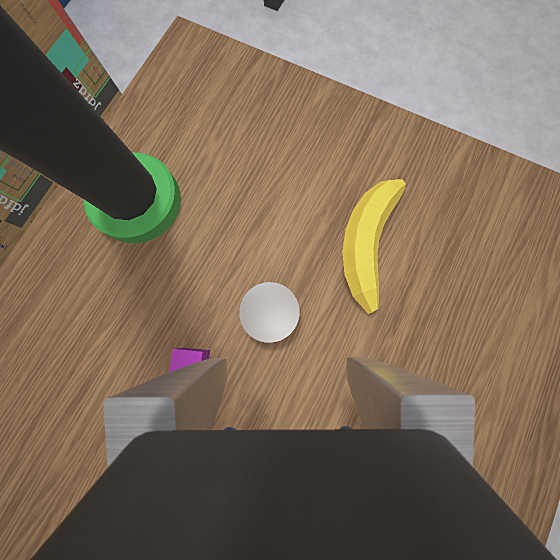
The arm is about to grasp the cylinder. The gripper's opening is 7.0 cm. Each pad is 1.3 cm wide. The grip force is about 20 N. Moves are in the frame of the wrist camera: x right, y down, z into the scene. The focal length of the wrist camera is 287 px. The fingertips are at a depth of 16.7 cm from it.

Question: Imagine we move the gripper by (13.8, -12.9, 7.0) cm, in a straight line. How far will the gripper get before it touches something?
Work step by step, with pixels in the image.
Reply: Path of the gripper's tip: (286, 368) to (450, 186)
Height above the table: 9.9 cm to 5.1 cm
Nothing is in the way.
Answer: All the way

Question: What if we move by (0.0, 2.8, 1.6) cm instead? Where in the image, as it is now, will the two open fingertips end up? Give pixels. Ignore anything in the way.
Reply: (231, 405) and (340, 404)

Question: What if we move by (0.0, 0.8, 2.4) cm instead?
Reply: (233, 369) and (338, 368)
